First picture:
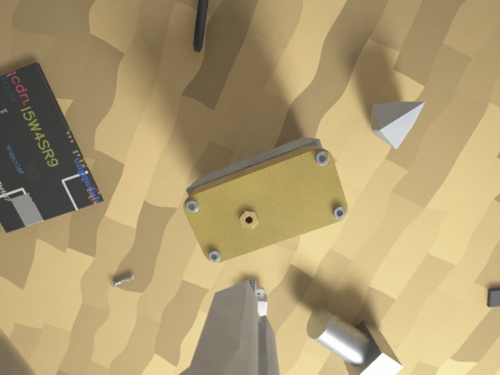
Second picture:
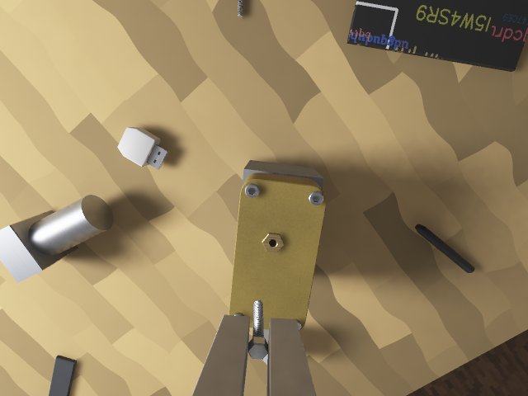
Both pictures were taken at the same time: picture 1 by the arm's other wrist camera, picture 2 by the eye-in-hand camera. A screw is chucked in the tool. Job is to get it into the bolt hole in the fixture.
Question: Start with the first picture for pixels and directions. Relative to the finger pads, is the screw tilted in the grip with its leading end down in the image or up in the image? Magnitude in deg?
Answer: Hard to tell from this view: probably between 16 degrees up and 20 degrees down. A closer look or another angle would help.

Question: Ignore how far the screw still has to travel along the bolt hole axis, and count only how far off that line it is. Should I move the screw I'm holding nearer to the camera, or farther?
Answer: I should move it nearer.

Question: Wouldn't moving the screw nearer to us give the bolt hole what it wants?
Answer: Yes

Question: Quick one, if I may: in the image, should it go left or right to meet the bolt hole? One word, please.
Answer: left

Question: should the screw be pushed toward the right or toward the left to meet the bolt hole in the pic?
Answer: toward the left

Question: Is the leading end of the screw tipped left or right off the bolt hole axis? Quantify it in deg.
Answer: Hard to tell from this view: somewhere between 41 degrees left and 9 degrees right. I'd look again from closer, or from another side.

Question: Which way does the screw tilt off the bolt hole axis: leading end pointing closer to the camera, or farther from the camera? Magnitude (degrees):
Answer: Can't tell exactly from this view: somewhere between 14 degrees closer and 34 degrees farther. I'd look again from closer, or from another side.
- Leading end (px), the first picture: [252, 282]
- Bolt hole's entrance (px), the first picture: [248, 220]
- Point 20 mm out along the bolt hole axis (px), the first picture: [247, 236]
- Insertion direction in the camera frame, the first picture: [0.01, -0.22, 0.97]
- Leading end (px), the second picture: [258, 304]
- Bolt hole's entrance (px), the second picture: [272, 243]
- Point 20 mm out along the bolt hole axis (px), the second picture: [273, 263]
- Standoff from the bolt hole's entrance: 47.4 mm
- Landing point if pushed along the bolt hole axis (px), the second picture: [262, 242]
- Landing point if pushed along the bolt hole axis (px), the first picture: [252, 228]
